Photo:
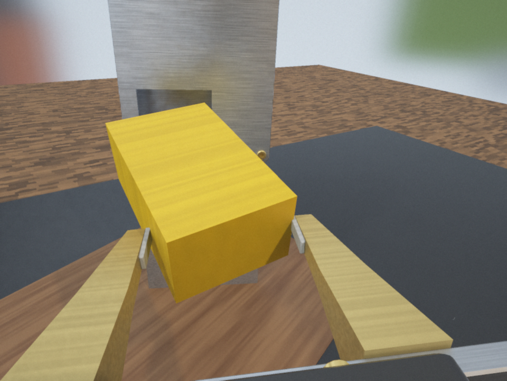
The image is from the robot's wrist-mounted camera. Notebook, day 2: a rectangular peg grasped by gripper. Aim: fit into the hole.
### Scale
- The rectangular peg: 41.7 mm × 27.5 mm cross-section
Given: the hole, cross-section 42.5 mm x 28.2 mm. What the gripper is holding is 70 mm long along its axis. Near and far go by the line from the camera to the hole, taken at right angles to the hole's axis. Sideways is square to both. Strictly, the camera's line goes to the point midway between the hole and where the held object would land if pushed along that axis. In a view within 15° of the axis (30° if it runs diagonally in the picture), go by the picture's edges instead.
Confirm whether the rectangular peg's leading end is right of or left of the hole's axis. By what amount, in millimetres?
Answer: left, 3.0 mm

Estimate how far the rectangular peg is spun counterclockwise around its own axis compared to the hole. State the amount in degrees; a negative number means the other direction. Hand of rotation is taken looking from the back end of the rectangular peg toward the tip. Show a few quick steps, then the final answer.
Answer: Across its tip, its midline runs from [112, 152] to [205, 130]
Matched to the hole, that would run from [111, 149] to [205, 133]
So it's rolled about 4° counterclockwise
=> 4

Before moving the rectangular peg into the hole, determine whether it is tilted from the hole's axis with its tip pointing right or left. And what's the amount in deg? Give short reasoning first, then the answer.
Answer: Tip at [161, 141]
50 mm back along its center line: [209, 210]
If it were straight, that would be at [145, 194]
The difference has a component of 67.4 px right
At about 3.08 px/mm, that's 67.4 / 3.08 = 21.9 mm
Its back end leans asin(21.9 / 50) = 26° that way, so its tip points left
=> left, 26 deg

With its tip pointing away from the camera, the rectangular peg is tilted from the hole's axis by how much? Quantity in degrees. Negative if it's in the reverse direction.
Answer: -4

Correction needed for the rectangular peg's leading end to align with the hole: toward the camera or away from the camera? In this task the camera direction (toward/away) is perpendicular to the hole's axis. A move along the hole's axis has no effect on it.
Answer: away

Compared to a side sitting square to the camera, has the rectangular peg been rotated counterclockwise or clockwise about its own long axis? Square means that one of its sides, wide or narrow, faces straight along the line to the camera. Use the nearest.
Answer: clockwise
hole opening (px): [175, 114]
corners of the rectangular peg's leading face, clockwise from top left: [105, 123], [204, 102], [207, 155], [118, 179]
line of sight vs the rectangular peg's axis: 34 deg
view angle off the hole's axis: 16 deg
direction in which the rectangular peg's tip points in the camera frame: [-0.50, -0.57, 0.66]
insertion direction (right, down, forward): [-0.12, -0.45, 0.88]
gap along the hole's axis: 61.0 mm
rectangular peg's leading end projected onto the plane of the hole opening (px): [172, 105]
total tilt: 26 deg
